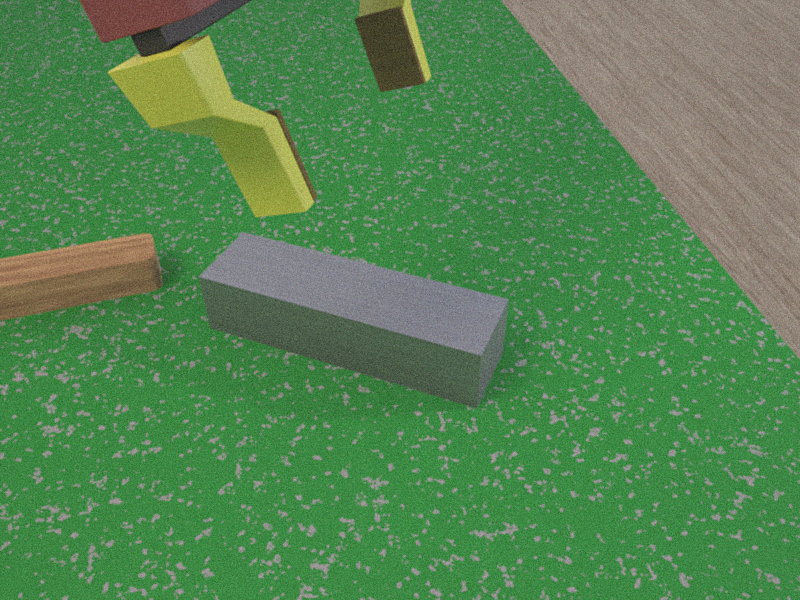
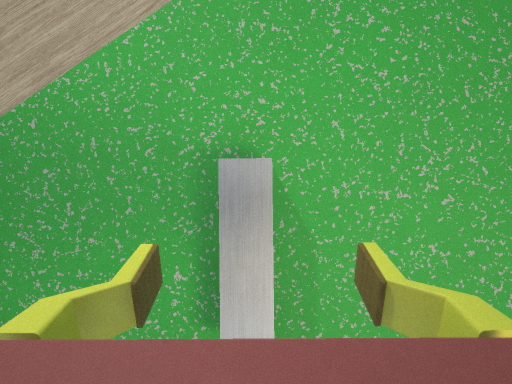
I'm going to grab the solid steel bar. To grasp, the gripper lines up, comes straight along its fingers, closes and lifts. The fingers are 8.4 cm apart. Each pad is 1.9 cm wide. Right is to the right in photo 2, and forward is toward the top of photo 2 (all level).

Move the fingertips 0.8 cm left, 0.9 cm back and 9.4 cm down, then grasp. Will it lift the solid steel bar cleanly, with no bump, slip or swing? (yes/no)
yes

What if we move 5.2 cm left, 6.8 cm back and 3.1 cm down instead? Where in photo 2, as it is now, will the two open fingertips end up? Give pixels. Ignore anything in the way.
(78, 382) and (239, 381)

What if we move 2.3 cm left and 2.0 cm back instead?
(107, 309) and (302, 308)

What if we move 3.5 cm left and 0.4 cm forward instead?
(79, 253) and (273, 252)

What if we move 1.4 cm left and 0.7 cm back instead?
(128, 280) and (322, 278)

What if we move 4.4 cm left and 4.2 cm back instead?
(60, 359) and (254, 358)

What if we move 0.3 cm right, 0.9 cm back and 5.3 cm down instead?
(191, 260) and (334, 259)

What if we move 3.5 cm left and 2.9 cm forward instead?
(80, 197) and (274, 195)
